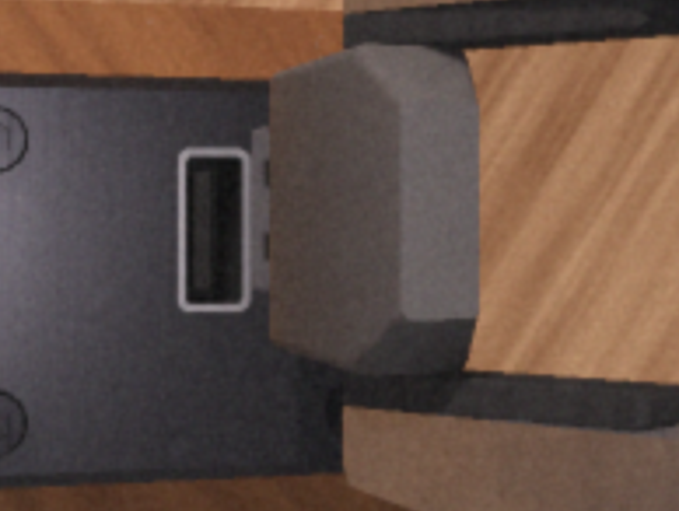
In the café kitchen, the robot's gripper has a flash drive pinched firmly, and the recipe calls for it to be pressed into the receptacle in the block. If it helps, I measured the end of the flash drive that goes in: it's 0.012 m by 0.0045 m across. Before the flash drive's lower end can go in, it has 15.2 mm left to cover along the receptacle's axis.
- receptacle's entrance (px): (214, 230)
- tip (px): (280, 209)
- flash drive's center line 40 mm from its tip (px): (439, 209)
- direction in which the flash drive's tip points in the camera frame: [-0.33, 0.00, 0.95]
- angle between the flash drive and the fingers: 33 deg
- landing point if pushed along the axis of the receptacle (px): (241, 209)
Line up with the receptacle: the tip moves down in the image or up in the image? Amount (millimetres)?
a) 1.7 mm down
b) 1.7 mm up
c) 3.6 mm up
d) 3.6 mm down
a
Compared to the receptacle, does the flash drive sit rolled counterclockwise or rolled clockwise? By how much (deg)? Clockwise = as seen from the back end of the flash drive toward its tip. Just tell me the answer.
0 deg
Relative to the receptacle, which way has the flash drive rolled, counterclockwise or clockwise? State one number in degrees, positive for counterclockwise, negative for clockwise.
0
